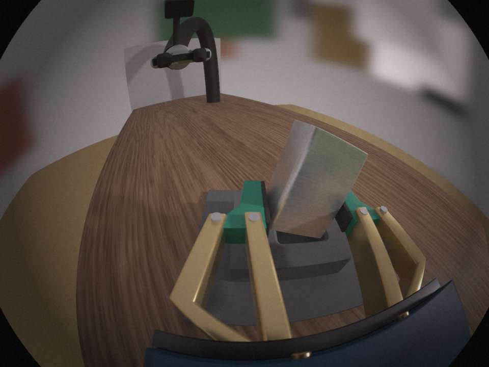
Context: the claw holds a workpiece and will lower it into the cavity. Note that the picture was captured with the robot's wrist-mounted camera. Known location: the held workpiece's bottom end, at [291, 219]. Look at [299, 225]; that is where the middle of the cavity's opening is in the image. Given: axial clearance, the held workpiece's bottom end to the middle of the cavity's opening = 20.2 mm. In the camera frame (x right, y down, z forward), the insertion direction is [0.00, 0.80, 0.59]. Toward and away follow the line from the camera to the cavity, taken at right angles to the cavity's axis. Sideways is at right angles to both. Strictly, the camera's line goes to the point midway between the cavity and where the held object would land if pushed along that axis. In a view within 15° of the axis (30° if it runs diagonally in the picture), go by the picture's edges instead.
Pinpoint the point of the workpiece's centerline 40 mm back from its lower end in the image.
[323, 153]

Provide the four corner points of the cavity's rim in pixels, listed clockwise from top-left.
[273, 212], [316, 210], [327, 238], [278, 242]

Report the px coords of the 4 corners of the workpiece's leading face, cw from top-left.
[260, 200], [307, 212], [322, 239], [266, 229]

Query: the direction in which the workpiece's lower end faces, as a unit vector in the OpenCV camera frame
[-0.30, 0.86, 0.41]

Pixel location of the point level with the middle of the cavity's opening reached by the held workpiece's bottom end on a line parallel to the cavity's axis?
[284, 239]

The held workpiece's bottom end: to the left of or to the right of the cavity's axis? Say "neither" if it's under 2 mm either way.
Left

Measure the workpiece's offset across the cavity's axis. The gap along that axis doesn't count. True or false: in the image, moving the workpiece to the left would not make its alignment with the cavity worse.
False

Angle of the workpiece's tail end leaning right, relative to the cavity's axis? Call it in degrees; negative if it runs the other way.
+11

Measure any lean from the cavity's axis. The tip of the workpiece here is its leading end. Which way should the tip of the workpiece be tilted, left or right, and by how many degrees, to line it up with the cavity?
Right, 11 degrees

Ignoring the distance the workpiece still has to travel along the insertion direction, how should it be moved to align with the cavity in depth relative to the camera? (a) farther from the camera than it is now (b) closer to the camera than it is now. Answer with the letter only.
a

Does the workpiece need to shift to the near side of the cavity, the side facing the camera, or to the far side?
far

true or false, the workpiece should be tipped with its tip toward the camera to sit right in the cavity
false

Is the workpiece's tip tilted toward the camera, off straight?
Yes.
